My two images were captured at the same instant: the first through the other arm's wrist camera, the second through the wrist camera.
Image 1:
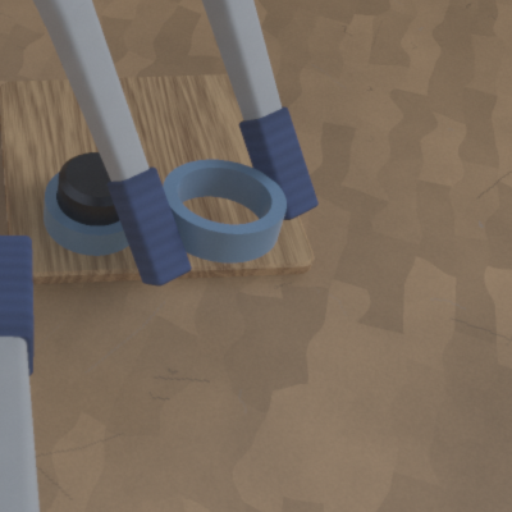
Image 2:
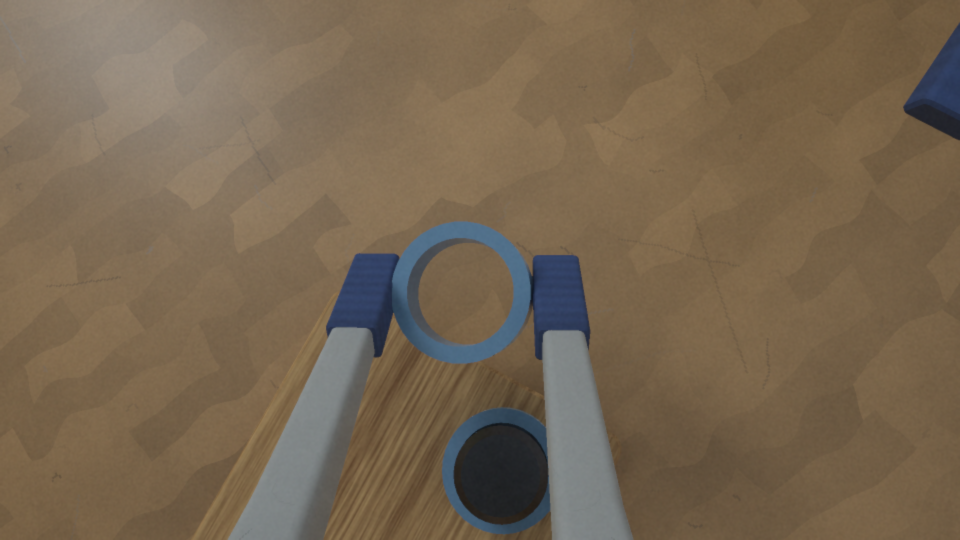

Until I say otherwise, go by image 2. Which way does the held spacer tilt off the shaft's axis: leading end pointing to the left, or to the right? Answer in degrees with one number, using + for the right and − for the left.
5.2

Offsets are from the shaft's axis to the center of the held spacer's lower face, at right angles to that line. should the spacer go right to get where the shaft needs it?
yes

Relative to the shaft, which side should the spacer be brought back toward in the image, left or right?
Right

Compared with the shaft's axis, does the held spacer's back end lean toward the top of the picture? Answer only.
No

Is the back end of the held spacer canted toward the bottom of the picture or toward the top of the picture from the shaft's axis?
Down

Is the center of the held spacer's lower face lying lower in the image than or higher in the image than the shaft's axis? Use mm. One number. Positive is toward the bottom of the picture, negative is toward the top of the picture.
-36.7
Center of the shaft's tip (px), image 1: [97, 174]
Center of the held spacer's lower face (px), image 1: [217, 224]
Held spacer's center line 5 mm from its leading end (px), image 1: [221, 207]
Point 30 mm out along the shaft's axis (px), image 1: [108, 81]
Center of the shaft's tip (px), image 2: [500, 475]
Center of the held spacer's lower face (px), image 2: [467, 293]
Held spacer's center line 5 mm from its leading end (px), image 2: [463, 292]
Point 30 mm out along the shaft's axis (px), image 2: [492, 500]
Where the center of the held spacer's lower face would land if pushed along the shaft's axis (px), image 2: [472, 301]
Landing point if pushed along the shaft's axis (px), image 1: [207, 257]
